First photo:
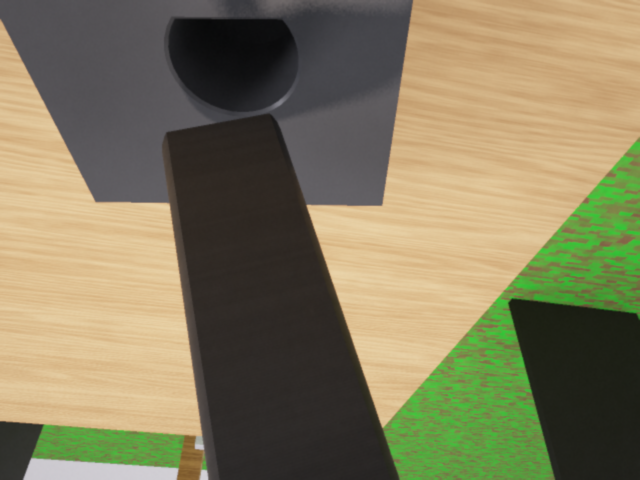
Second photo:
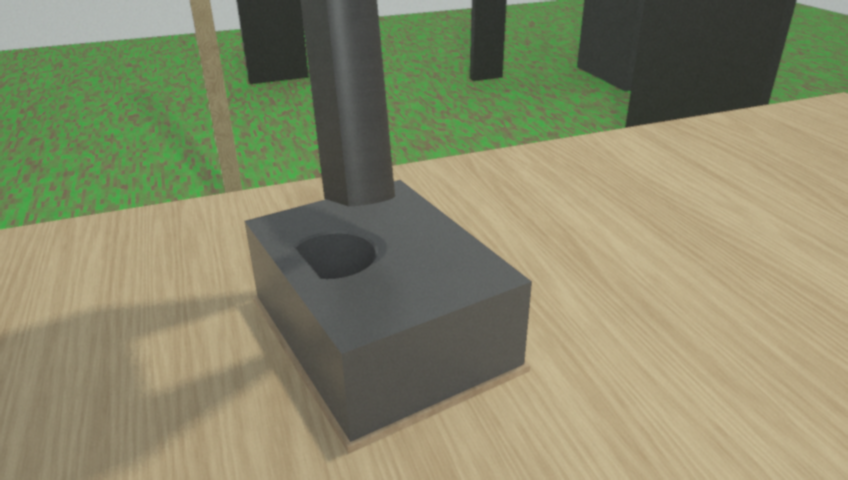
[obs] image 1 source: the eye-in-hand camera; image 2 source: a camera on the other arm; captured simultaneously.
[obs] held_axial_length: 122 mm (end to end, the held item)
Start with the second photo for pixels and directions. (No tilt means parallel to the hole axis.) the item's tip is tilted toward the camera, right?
yes
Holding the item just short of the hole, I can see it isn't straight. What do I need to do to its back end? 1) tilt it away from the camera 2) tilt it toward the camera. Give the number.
2
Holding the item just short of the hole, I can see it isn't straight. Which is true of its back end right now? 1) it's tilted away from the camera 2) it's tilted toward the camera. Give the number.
1
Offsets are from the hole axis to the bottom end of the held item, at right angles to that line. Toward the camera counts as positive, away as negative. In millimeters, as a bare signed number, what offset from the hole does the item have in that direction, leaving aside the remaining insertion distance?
-4
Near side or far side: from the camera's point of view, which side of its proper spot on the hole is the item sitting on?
Far side
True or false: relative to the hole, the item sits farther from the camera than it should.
True
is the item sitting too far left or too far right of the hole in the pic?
too far right
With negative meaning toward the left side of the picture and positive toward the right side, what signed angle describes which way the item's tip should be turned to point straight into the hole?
-2°
